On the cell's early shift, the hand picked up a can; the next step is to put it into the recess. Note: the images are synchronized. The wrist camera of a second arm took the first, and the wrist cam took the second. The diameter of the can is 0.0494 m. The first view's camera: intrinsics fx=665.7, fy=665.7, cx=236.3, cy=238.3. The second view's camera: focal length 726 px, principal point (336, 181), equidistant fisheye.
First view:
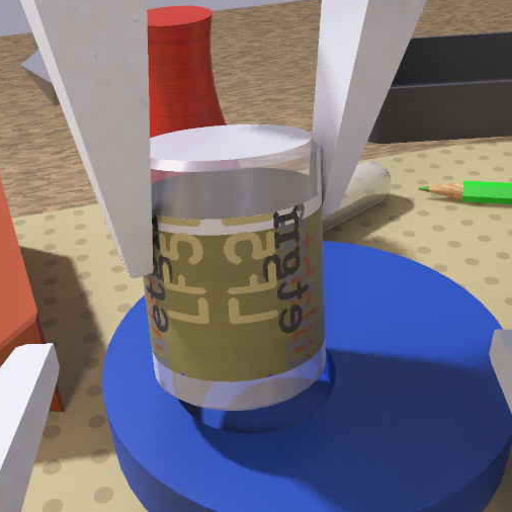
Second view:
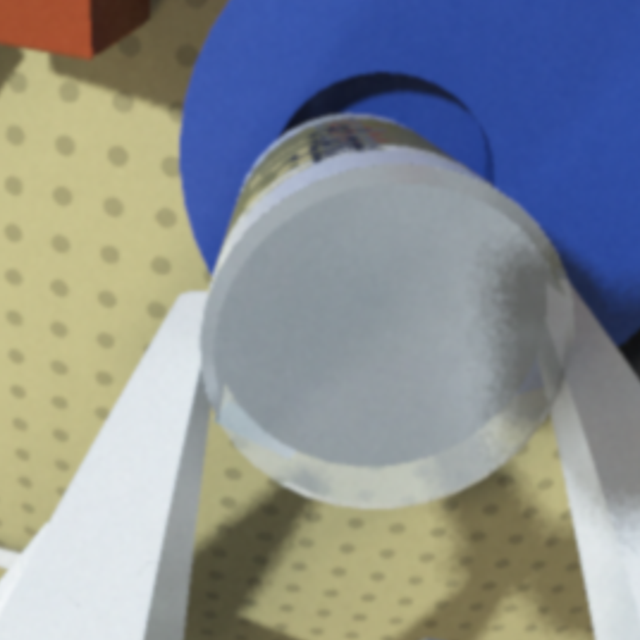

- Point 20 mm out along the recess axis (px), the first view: (250, 320)
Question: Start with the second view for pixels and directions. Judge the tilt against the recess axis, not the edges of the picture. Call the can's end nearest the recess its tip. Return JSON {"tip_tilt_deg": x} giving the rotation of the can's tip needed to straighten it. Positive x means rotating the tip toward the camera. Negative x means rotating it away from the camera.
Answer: {"tip_tilt_deg": 11.0}
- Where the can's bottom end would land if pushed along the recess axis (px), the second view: (351, 208)
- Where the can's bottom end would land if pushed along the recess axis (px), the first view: (242, 391)
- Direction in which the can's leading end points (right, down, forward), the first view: [0.07, 0.94, 0.33]
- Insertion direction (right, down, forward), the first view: [0.06, 0.85, 0.53]
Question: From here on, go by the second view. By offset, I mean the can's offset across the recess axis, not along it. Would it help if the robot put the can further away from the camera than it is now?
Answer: No
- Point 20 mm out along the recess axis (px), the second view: (386, 221)
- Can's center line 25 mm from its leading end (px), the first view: (234, 286)
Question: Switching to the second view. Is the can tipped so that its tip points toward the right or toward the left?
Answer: Its tip points toward the left.
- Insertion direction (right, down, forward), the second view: [0.02, -0.38, 0.93]
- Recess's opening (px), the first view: (253, 370)
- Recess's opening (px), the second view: (382, 182)
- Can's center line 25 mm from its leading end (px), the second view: (362, 264)
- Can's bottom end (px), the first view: (240, 365)
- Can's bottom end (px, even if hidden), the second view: (351, 229)
